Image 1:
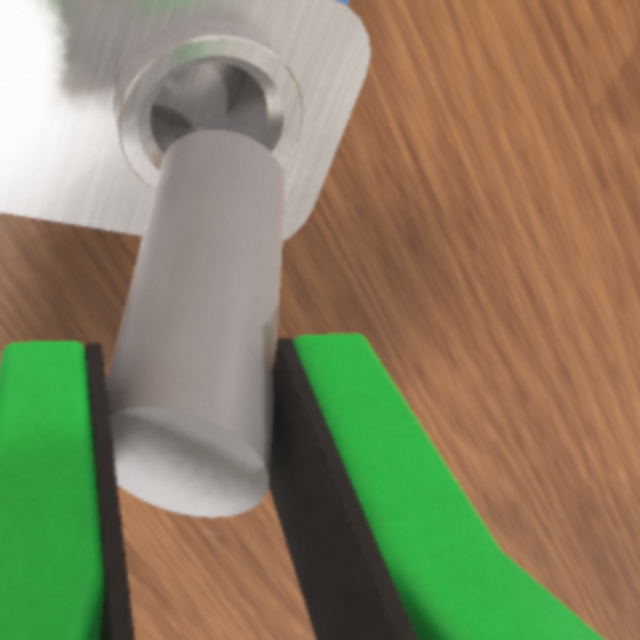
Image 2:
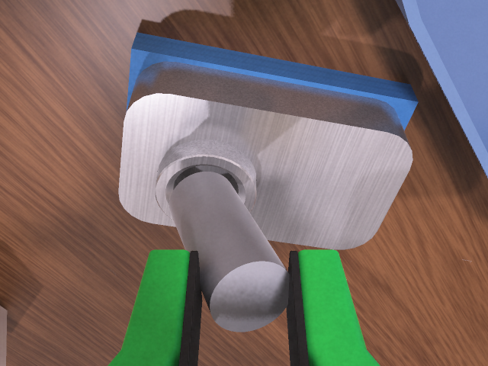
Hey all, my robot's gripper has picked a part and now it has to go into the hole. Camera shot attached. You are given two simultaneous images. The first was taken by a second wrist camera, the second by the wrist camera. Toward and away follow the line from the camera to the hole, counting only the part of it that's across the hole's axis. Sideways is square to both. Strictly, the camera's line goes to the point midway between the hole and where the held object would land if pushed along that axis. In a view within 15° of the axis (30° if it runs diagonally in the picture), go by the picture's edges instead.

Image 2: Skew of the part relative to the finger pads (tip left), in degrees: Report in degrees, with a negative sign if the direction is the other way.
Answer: 18
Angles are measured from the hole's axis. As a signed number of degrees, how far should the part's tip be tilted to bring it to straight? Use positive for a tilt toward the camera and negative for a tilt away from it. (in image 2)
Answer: +14°
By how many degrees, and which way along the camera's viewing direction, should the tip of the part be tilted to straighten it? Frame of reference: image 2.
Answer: 14° toward the camera
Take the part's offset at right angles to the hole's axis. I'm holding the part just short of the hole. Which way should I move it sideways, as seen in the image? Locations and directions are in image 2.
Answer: Right.
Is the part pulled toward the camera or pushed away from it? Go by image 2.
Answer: pulled
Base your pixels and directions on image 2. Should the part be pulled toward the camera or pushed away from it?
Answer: pushed
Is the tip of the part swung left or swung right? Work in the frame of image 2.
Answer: It's swung left.
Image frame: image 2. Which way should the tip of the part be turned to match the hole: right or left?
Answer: Right
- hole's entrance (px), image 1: [212, 123]
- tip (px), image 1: [222, 178]
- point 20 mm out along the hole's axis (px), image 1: [247, 203]
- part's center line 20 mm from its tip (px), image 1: [203, 295]
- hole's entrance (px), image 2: [205, 195]
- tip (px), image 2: [202, 201]
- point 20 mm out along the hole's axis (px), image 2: [201, 249]
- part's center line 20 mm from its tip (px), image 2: [224, 243]
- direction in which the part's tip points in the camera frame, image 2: [-0.31, -0.45, 0.83]
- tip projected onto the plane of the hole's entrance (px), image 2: [204, 183]
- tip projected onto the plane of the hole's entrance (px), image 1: [210, 150]
